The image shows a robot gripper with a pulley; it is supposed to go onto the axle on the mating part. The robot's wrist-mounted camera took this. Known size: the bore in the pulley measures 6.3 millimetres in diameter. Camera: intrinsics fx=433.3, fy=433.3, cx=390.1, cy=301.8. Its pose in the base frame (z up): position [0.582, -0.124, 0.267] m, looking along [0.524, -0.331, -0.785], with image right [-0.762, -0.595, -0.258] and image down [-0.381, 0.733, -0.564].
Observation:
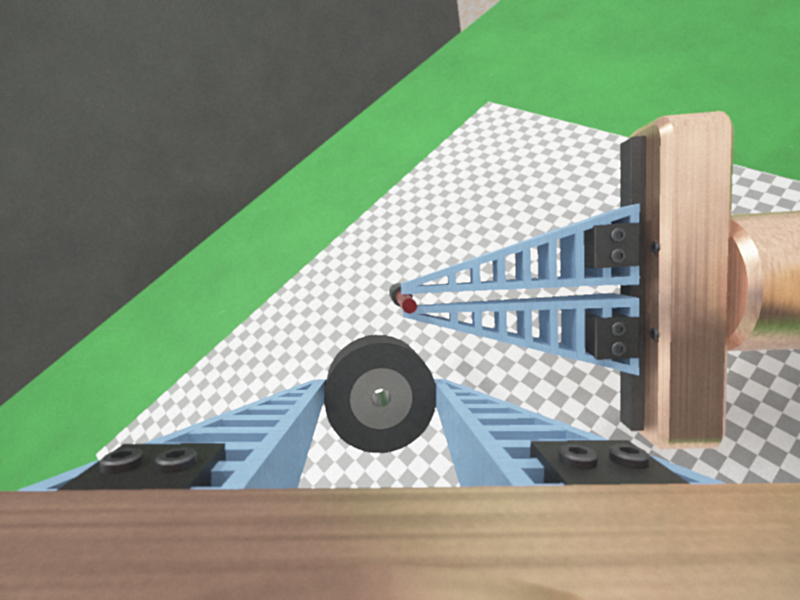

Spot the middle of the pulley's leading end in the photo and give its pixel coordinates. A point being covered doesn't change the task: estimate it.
(376, 383)
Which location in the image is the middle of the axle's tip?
(409, 306)
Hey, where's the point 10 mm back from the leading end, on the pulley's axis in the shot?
(379, 392)
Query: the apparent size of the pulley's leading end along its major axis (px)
102 px
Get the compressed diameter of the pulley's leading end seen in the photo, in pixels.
97 px
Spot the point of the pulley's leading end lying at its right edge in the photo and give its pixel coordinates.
(426, 382)
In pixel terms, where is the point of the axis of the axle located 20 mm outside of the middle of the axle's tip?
(413, 311)
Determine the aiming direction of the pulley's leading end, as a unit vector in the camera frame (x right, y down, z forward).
[-0.11, -0.09, 0.99]
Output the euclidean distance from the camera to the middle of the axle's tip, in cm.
16.0 cm
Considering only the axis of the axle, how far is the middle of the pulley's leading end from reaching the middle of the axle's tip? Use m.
Unclear from nearly end-on: about 0.0000 to 0.0110 m. A side view would help.
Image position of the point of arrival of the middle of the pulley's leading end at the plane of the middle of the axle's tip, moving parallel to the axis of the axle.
(377, 380)
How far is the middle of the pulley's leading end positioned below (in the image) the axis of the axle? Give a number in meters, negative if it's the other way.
0.0280
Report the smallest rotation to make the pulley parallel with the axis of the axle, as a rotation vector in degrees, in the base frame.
[-1, 4, -3]
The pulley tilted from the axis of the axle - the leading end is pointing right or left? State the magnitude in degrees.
Left, 5.0 deg
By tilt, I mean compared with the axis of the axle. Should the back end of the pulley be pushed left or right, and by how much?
Left, 5.0°
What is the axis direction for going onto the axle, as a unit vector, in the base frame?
[0.57, -0.37, -0.73]
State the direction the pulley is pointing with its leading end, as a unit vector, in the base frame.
[0.64, -0.33, -0.70]
